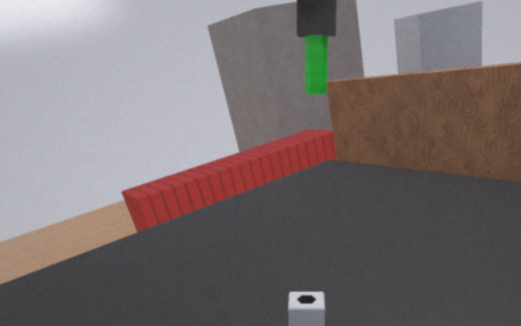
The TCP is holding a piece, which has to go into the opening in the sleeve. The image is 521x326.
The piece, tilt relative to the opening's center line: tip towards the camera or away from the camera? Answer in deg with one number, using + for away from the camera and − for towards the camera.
-3.1
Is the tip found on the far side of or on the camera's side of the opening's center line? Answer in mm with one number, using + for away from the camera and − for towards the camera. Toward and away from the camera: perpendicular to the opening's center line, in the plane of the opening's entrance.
-2.2
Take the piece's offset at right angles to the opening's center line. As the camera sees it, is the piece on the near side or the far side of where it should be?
the near side
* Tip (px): (316, 94)
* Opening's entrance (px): (306, 299)
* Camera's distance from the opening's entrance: 11.8 cm
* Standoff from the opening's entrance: 50.6 mm
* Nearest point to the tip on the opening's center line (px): (306, 92)
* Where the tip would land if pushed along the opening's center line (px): (314, 303)
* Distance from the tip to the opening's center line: 3.0 mm
